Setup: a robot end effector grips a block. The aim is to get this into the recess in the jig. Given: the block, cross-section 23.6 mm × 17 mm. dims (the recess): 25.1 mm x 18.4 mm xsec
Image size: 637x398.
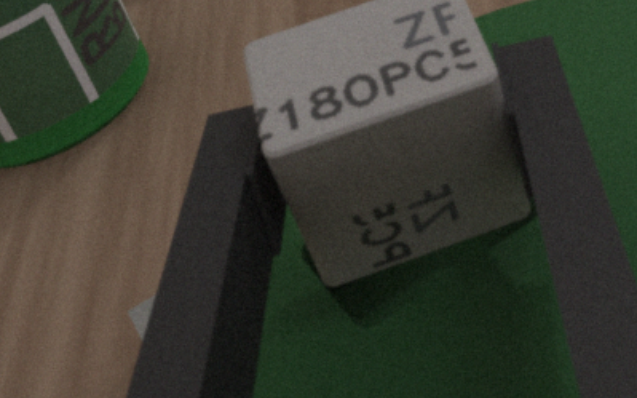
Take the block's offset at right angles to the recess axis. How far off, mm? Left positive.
-0.7 mm
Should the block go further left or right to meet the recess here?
left
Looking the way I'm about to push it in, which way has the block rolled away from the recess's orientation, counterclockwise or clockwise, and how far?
Clockwise, 18.4°.
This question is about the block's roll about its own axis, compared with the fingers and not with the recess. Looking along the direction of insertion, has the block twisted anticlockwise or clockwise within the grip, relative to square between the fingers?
anticlockwise
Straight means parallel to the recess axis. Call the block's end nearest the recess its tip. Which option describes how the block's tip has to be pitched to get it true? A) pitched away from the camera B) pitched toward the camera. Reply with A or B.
B
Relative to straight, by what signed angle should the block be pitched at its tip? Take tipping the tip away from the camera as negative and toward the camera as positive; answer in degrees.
+12.0°
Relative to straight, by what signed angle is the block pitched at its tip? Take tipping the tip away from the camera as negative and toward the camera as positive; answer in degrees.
-12.0°
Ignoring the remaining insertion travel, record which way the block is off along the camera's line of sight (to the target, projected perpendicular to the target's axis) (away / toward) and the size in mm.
Toward, 2.5 mm
